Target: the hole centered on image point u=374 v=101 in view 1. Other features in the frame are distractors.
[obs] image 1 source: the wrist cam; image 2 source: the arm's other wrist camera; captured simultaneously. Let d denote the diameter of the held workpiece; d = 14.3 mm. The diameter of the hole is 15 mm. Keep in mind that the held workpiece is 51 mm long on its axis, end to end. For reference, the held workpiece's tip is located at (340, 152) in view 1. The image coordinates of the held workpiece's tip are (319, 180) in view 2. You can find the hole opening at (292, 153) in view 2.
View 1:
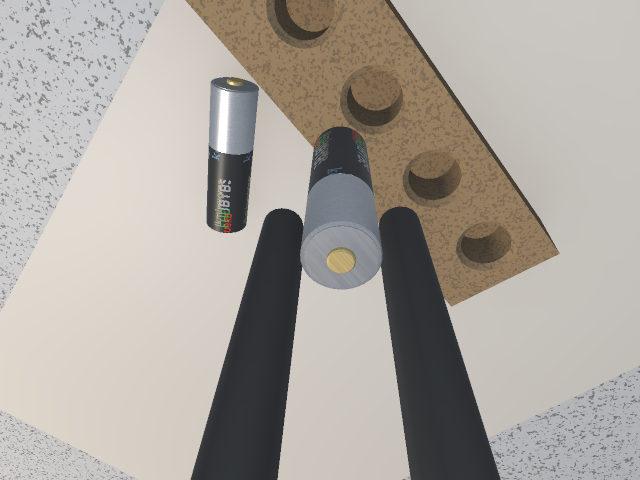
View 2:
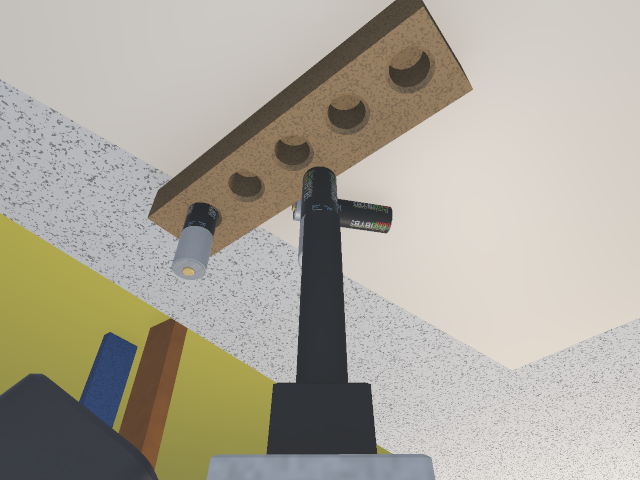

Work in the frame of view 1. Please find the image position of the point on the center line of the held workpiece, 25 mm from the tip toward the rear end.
(340, 193)
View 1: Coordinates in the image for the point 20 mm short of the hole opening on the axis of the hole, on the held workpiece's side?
(372, 125)
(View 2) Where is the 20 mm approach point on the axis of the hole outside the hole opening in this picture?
(290, 183)
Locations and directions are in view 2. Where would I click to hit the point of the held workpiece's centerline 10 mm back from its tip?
(319, 193)
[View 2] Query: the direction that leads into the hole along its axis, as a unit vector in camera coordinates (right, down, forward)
[-0.01, -0.72, 0.69]
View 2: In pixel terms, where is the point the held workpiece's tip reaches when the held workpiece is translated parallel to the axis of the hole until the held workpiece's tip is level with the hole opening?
(319, 169)
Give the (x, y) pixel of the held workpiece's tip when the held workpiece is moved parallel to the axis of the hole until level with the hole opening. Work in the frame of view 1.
(342, 142)
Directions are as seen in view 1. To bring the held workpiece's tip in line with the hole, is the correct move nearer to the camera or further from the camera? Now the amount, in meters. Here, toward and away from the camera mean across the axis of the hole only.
0.0128 m nearer
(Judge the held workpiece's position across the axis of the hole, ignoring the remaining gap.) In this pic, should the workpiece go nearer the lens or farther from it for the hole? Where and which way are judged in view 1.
Nearer
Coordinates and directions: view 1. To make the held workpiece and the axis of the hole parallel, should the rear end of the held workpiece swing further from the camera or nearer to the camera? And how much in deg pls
1.5° further
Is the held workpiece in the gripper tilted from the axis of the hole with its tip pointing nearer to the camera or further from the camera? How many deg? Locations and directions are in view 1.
1.5° further
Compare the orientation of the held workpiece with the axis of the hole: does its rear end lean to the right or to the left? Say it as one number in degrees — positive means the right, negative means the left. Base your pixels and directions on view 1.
5.4
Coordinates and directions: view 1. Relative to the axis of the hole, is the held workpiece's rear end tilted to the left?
no
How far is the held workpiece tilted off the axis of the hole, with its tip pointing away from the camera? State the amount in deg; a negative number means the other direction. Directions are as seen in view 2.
5.5
